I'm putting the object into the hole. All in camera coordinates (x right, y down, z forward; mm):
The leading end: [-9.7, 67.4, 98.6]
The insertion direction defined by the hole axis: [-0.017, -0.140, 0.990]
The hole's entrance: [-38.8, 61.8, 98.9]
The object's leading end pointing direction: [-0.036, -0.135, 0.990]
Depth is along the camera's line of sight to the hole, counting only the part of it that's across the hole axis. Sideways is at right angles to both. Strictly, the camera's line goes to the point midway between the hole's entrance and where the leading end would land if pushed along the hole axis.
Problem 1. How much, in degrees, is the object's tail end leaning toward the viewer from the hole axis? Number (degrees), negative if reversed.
0.6
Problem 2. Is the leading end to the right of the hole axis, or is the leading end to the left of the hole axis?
right
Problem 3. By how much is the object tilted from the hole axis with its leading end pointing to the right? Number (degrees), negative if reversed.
-1.0
